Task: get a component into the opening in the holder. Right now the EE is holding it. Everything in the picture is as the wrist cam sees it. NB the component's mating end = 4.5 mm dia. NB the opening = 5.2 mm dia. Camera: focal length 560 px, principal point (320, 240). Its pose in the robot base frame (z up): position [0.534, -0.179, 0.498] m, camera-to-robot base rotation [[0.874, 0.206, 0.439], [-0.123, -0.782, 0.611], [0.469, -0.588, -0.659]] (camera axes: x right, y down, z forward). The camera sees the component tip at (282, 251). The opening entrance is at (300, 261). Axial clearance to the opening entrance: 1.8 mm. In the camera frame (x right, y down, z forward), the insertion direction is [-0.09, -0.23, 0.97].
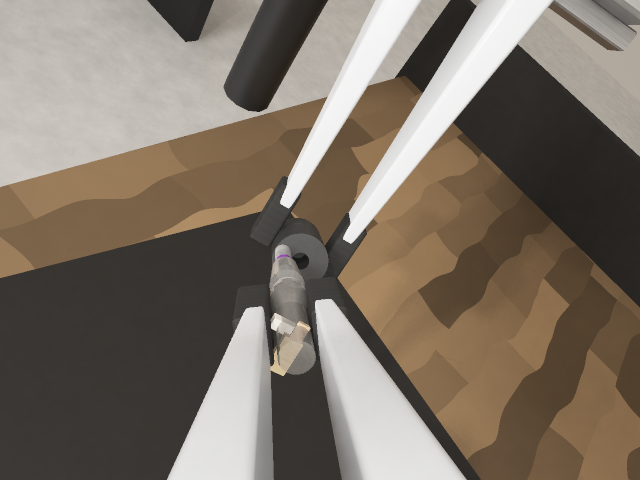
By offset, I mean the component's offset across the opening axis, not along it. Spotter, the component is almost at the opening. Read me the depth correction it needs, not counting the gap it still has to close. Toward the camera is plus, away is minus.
-4.0 mm
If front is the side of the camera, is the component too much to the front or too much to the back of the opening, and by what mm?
Too much to the front, 4.0 mm.
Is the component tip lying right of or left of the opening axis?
Left
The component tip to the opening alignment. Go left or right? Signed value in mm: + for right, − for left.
4.6
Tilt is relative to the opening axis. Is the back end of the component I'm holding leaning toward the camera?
No.
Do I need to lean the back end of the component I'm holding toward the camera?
Yes.
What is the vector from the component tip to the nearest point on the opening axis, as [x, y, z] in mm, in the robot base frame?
[5.6, -2.4, -0.3]
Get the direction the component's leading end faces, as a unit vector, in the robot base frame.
[0.26, 0.83, -0.49]
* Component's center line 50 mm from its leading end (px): (293, 334)
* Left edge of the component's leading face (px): (274, 253)
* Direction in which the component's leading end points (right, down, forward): [-0.11, -0.31, 0.94]
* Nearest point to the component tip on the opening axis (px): (300, 262)
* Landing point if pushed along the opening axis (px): (282, 250)
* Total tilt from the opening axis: 5°
